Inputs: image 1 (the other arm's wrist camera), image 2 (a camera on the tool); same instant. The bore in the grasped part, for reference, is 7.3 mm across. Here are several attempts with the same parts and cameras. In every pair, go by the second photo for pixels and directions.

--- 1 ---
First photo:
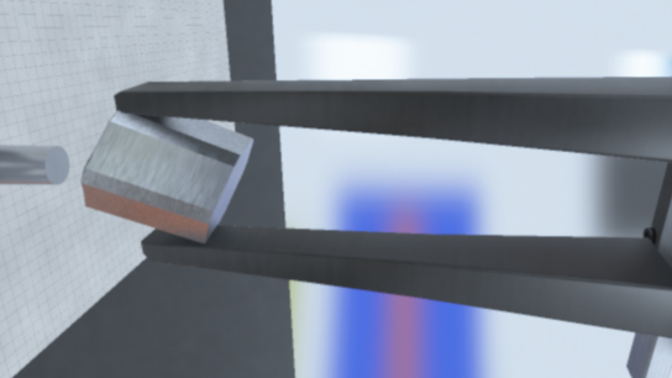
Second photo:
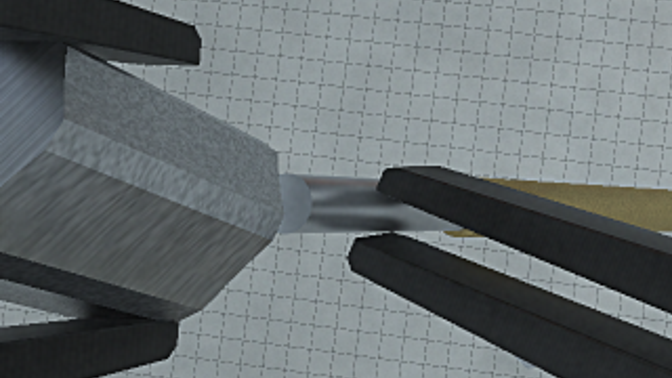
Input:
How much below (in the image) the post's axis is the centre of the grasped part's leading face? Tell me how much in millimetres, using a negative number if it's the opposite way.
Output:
3
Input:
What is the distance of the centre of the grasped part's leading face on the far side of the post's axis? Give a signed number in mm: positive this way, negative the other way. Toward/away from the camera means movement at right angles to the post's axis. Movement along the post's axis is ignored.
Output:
1
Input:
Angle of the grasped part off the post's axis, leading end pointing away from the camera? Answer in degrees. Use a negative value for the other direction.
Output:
2

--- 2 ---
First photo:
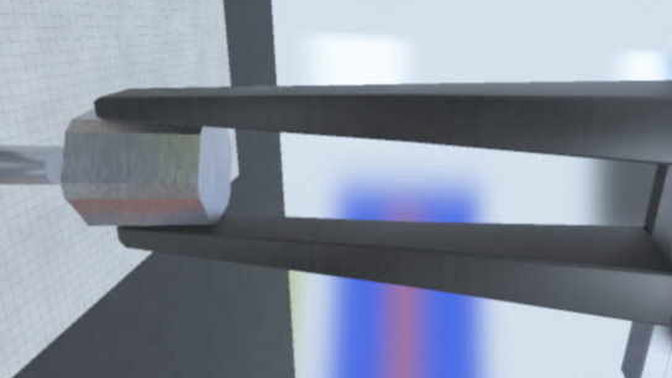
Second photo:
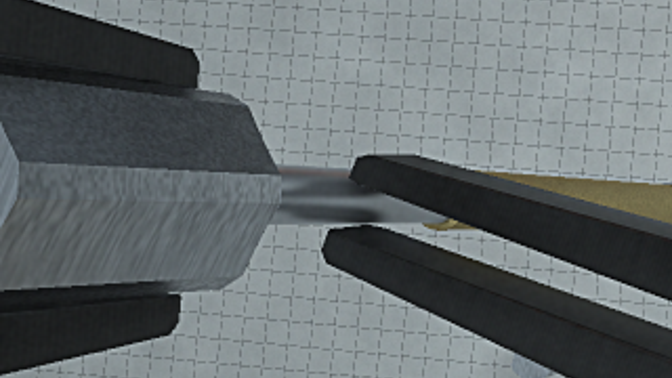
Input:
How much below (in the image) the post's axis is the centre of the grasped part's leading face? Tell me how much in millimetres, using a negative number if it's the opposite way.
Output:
0
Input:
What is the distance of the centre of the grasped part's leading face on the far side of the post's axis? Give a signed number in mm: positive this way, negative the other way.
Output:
0
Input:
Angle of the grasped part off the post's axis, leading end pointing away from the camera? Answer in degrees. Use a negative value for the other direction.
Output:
0

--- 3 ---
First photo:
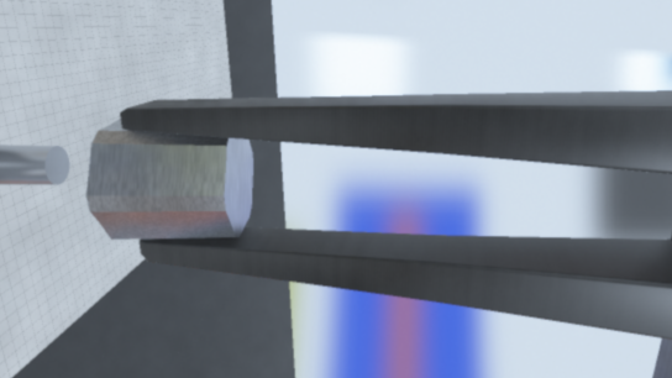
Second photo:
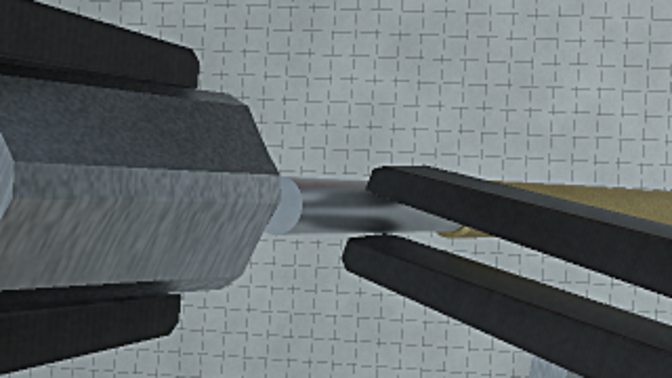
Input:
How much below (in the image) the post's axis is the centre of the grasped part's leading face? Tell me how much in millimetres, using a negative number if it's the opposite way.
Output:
-1
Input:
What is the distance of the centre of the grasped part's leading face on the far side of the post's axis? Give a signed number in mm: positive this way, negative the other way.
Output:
-3
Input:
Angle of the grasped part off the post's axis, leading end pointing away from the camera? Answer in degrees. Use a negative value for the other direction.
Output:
0

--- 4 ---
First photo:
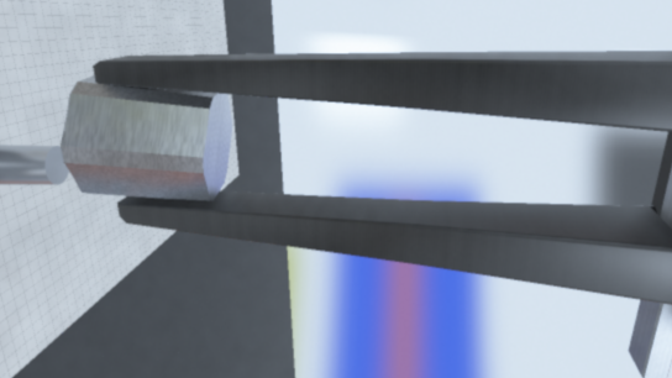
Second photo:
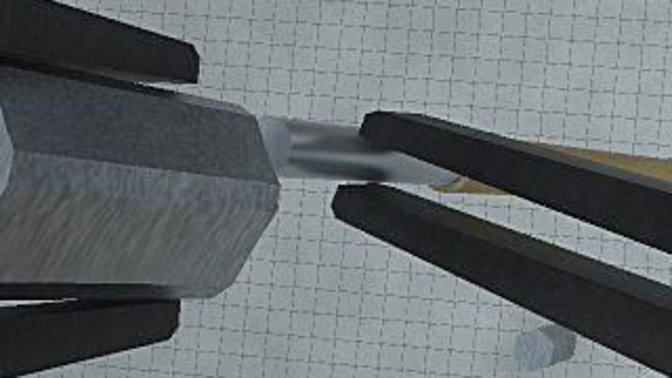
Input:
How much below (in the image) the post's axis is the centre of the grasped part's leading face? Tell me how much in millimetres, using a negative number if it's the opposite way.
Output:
6
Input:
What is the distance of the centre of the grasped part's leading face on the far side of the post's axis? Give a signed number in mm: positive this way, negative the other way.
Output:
0
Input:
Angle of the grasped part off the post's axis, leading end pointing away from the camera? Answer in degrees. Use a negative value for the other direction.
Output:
-2
